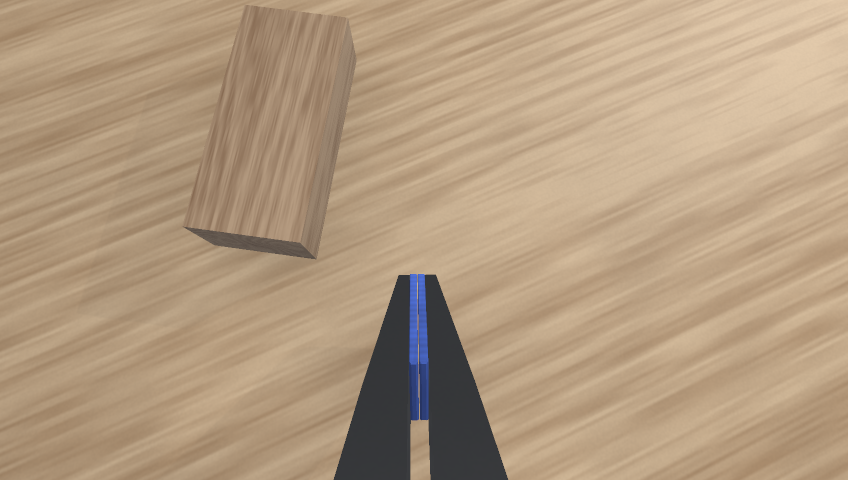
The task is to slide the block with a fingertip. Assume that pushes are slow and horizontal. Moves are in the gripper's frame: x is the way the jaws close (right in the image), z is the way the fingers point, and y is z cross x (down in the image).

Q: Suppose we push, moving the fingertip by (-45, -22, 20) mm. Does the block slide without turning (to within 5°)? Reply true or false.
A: false

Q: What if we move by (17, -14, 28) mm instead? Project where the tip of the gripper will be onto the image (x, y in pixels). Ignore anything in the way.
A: (473, 208)

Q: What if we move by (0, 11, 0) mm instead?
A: (418, 332)

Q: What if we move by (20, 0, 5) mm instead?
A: (491, 286)
